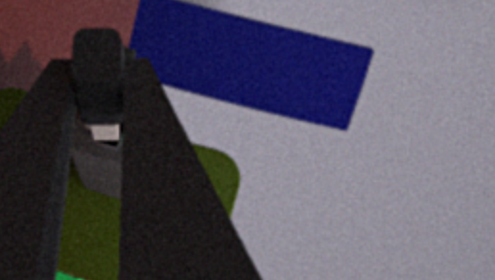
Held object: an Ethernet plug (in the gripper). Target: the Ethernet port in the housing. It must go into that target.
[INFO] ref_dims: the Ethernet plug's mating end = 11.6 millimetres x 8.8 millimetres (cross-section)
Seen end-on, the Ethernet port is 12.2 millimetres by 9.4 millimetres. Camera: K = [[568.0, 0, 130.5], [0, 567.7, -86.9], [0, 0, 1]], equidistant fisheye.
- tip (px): (106, 120)
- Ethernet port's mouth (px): (111, 124)
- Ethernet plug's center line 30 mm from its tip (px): (99, 72)
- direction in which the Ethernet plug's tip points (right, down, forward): [0.02, 0.67, 0.74]
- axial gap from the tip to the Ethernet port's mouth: 7 mm
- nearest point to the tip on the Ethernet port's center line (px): (110, 116)
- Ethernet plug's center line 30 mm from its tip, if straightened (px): (99, 77)
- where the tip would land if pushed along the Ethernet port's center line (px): (108, 127)
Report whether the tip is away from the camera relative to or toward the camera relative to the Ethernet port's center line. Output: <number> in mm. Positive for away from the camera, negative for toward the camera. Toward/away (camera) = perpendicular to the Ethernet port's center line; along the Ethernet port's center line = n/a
-1
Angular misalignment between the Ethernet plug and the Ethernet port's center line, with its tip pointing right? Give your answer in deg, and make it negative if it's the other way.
0.0
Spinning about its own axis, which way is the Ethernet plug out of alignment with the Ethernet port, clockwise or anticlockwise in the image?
It's out anticlockwise.
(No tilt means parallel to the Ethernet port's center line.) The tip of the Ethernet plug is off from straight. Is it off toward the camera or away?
toward
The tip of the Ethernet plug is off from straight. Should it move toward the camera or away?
away
